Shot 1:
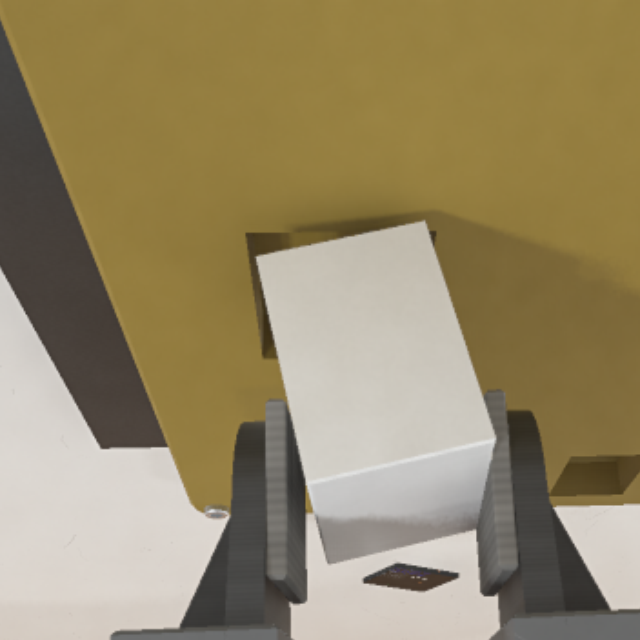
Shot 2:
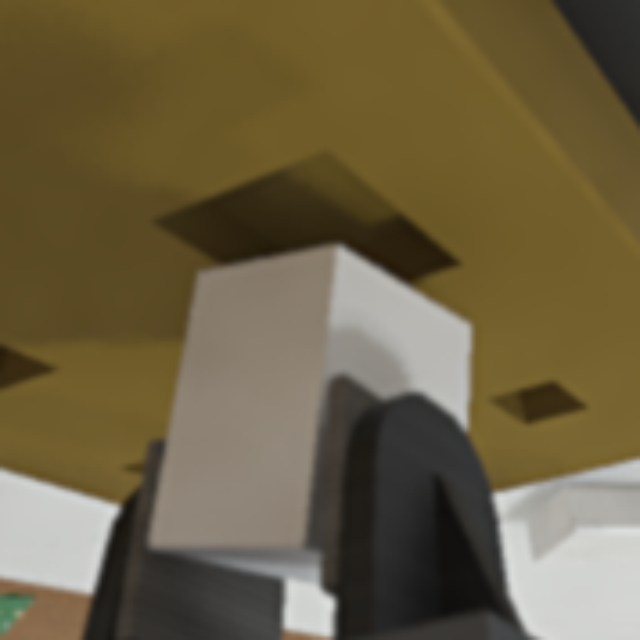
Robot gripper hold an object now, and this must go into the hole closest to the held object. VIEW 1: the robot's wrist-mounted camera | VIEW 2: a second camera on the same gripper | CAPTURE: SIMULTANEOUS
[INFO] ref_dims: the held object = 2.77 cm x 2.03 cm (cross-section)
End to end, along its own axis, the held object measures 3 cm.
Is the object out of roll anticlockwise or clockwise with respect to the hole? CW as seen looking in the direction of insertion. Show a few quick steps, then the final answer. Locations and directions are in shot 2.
Across its leading end, its midline runs from [275, 308] to [410, 286]
Matched to the hole, that would run from [271, 306] to [413, 288]
So it's rolled about 4° anticlockwise
Final answer: Anticlockwise
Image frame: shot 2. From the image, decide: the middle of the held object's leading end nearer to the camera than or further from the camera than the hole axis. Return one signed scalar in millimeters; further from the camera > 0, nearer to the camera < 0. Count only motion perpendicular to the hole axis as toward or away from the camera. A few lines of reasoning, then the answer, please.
Shot 2: leading end at [339, 297], hole at [314, 243]
Shot 1: leading end at [347, 302], hole at [340, 301]
Let g be the gap along the axis, d the offset away from shot 2's camera, and s the offset to the right in shot 2
s ≈ 2.7 mm
In shot 2 it looks 6.5 mm out along the axis: 0.87 g + 0.49 d - 0.01 s = 6.5
In shot 1 it looks 0.2 mm out along the axis: 0.84 g - 0.46 d - 0.3 s = 0.2
Solving: g = 4.3 mm, d = 5.7 mm
Final answer: 5.7
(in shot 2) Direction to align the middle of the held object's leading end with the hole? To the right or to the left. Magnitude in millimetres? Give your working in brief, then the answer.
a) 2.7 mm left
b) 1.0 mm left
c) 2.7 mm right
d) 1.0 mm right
Leading end at [339, 297], hole at [314, 243]
Gap along the axis ≈ 4.3 mm
Pushed straight in, it lands at [338, 265]
Its miss has a component of 22.4 px to the right
Scale that way ≈ 8.32 px/mm
Offset = 22.4 / 8.32 = 2.7 mm
Final answer: a
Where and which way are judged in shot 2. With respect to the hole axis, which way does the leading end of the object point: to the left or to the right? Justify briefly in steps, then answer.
Leading end at [339, 297]
20 mm back along its center line: [320, 472]
If it were straight, that would be at [347, 467]
The difference has a component of 27.3 px to the left
At about 9.2 px/mm, that's 27.3 / 9.2 = 3.0 mm
Its tail end leans asin(3.0 / 20) = 9° that way, so its leading end points to the right
Final answer: Right
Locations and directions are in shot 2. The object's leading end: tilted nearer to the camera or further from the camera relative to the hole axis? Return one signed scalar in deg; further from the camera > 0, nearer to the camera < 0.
-7
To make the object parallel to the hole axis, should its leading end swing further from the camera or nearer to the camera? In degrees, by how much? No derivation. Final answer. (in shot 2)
7° further
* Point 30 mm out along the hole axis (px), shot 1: [347, 504]
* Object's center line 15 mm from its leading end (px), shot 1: [373, 401]
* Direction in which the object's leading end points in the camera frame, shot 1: [-0.23, -0.88, 0.42]
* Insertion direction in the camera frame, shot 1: [-0.05, -0.91, 0.42]
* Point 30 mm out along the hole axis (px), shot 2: [323, 508]
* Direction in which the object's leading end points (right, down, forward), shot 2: [0.08, -0.85, 0.52]
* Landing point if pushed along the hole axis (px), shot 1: [346, 275]
